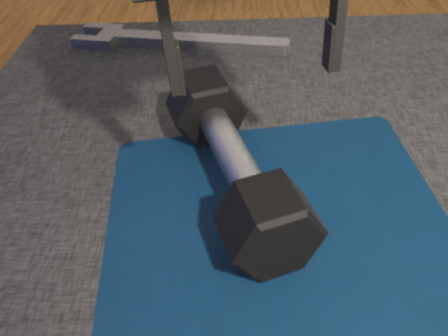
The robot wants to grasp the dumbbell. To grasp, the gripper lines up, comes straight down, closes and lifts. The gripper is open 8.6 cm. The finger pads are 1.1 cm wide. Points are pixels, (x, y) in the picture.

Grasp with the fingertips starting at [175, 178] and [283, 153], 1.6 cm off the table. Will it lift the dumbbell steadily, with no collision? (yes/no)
yes
